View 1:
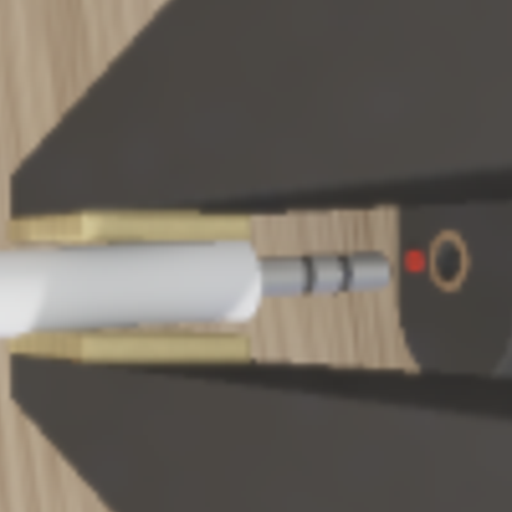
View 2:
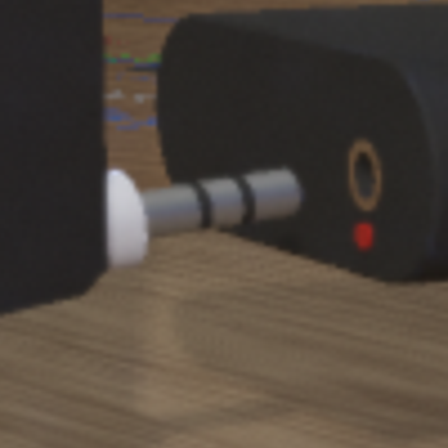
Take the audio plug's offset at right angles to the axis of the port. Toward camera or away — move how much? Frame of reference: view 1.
0.6 mm toward the camera.

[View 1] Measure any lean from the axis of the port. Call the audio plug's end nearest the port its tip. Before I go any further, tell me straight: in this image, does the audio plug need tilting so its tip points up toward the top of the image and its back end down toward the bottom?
No

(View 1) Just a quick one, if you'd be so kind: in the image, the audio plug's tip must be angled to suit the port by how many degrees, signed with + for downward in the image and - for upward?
+3.4°

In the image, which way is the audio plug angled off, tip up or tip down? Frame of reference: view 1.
Tip up

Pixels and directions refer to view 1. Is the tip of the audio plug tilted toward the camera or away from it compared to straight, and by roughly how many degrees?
Toward the camera, 4.1°

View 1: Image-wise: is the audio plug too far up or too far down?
Too far down

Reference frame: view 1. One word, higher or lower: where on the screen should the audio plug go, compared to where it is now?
higher

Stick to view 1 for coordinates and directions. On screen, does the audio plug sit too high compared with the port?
No
